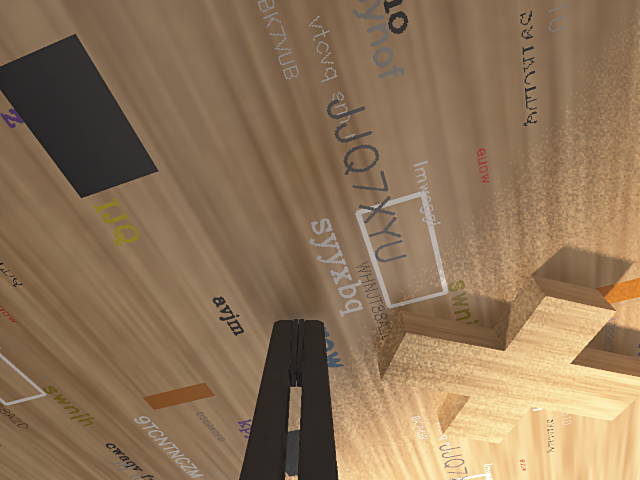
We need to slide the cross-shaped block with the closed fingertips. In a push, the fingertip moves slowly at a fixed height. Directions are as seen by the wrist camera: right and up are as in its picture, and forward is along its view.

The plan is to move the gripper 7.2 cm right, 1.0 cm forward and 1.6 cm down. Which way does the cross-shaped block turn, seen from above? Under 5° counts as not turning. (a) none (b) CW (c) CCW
a

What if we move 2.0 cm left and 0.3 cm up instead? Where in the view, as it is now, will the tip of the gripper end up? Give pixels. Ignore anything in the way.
[243, 317]

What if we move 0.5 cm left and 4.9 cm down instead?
[285, 460]

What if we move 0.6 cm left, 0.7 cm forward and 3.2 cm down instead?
[283, 405]
